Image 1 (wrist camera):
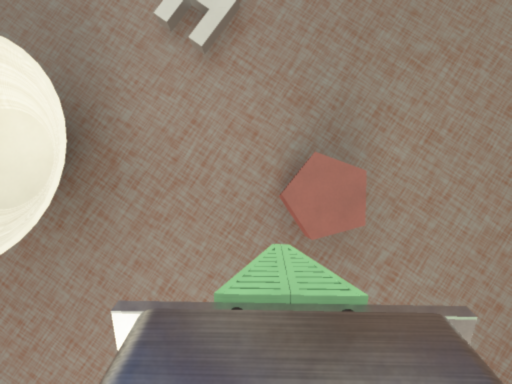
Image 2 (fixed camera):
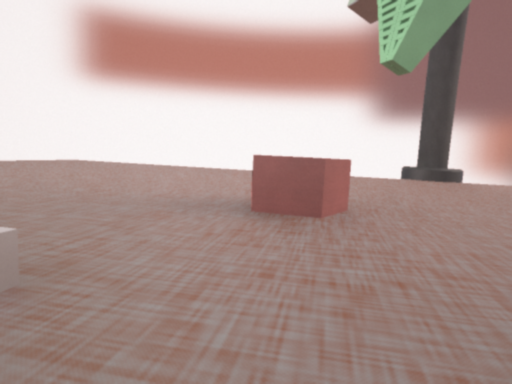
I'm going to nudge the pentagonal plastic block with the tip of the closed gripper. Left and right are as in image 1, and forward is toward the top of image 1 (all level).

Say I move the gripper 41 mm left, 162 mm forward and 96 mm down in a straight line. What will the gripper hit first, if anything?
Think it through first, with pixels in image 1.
Path of the gripper's tip: (280, 255) to (224, 47)
Height above the table: 74 mm to -22 mm
After 145 mm, a finger hits the table at (229, 89).
Answer: The table
